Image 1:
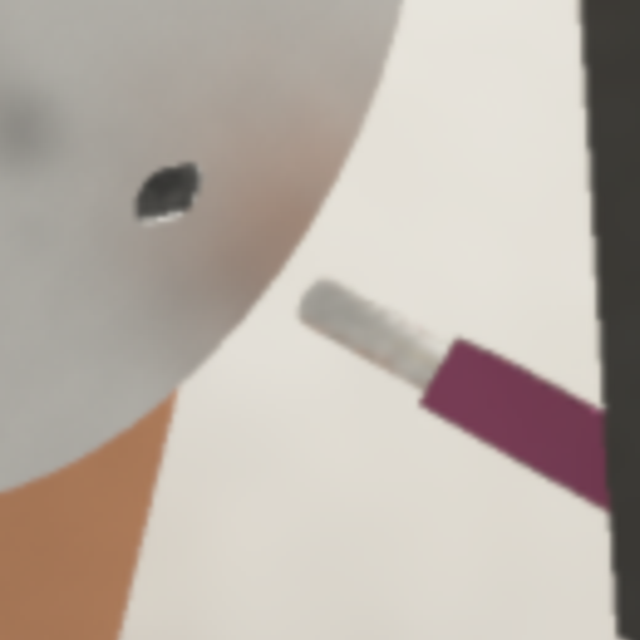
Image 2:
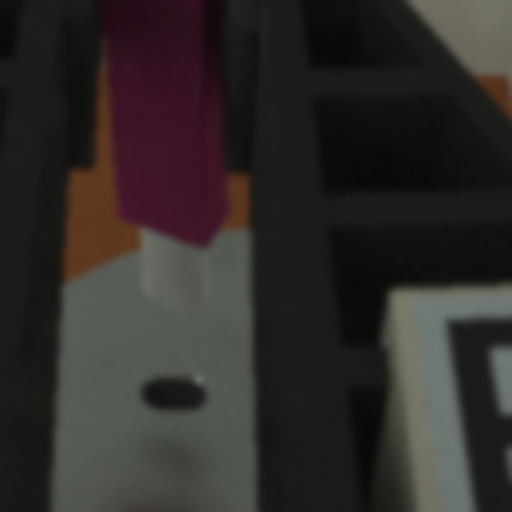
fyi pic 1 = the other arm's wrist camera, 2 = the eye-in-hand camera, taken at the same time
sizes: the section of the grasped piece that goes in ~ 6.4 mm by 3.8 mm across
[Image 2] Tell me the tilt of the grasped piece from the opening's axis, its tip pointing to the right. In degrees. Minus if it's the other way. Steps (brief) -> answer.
Tip at [176, 294]
30 mm back along its center line: [167, 81]
If it were straight, that would be at [183, 84]
The difference has a component of 15.7 px to the left
At about 11.98 px/mm, that's 15.7 / 11.98 = 1.3 mm
Its back end leans asin(1.3 / 30) = 2° that way, so its tip points to the right
Answer: 2
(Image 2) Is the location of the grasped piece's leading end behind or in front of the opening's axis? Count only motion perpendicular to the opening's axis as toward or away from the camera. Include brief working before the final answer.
Image 2: tip at [176, 294], opening at [174, 393]
Image 1: tip at [323, 303], opening at [169, 193]
Let g be the gap along the axis, d the offset away from image 2's camera, and s the offset to the right in image 2
s ≈ -0.1 mm
In image 2 it looks 10.0 mm out along the axis: 0.55 g + 0.84 d = 10.0
In image 1 it looks 13.2 mm out along the axis: 0.81 g + 0.27 d - 0.52 s = 13.2
Solving: g = 15.7 mm, d = 1.6 mm
Answer: Behind
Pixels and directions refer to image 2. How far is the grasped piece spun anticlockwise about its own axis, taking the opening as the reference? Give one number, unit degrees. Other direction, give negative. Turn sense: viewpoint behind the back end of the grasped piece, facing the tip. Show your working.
Across its tip, its midline runs from [147, 283] to [206, 305]
Matched to the opening, that would run from [143, 294] to [210, 293]
So it's rolled about 26° clockwise
Answer: -26
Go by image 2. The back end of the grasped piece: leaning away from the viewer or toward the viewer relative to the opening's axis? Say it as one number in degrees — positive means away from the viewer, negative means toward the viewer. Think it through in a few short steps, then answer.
Tip at [176, 294]
30 mm back along its center line: [167, 81]
If it were straight, that would be at [183, 84]
The difference has a component of 1.9 px away from the viewer
At about 8.33 px/mm, that's 1.9 / 8.33 = 0.2 mm
Its back end leans asin(0.2 / 30) = 0° that way
Answer: 0
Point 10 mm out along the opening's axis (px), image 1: [268, 249]
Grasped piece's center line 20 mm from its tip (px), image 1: [561, 435]
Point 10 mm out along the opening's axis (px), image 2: [176, 340]
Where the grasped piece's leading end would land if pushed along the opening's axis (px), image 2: [174, 381]
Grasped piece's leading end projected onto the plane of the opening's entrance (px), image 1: [165, 213]
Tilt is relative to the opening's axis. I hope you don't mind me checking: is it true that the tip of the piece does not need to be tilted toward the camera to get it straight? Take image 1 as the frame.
Yes
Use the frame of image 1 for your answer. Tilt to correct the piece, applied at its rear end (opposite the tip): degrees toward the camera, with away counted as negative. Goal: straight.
2°
